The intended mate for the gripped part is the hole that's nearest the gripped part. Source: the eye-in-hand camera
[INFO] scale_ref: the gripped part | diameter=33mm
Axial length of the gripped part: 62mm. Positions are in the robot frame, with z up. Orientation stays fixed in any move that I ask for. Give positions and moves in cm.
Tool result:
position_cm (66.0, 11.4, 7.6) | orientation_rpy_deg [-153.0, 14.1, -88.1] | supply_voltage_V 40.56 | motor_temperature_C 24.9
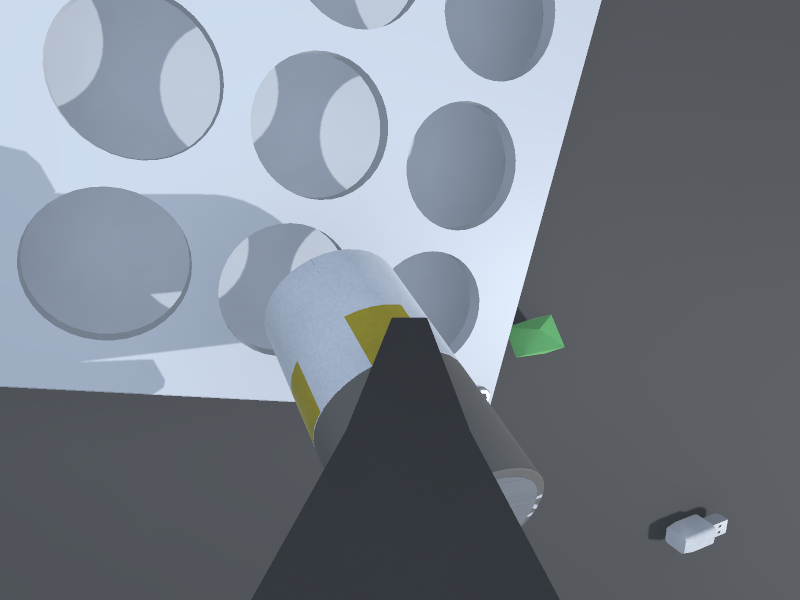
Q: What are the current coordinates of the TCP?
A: (66.0, 11.4, 7.6)
